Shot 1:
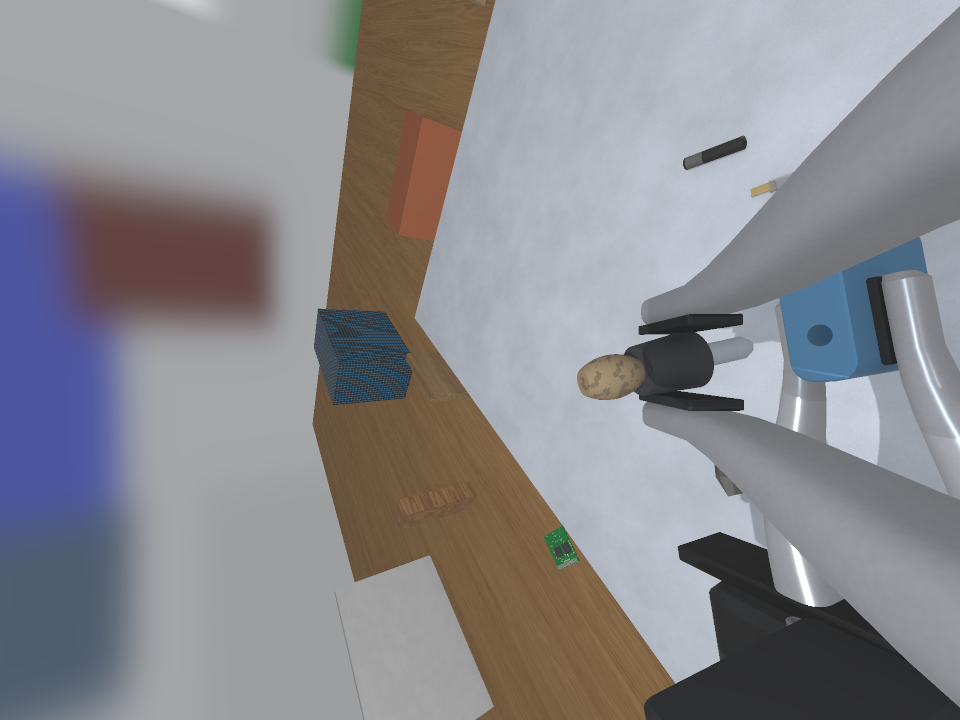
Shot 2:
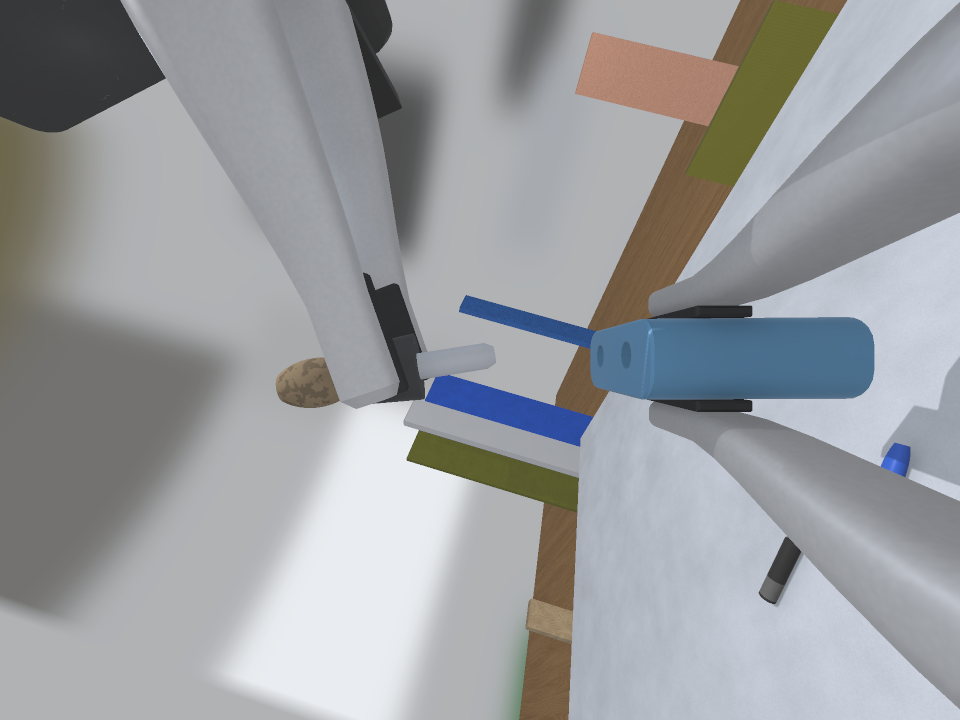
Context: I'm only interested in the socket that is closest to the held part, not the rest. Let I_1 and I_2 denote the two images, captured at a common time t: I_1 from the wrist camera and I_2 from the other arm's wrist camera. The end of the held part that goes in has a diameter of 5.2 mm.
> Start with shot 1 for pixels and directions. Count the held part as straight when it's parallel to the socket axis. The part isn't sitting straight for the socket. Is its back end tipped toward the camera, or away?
Away

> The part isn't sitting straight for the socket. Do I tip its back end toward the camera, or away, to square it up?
Toward

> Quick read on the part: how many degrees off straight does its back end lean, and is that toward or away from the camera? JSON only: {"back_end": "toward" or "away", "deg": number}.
{"back_end": "away", "deg": 9}

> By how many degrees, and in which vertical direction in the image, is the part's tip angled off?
5° up

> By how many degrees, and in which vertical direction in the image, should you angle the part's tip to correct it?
5° down

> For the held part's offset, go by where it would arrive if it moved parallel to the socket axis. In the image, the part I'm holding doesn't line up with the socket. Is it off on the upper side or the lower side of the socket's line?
lower

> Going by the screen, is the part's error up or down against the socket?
The error is down on the screen.

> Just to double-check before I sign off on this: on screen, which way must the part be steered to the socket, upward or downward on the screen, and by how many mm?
Upward, 0.7 mm
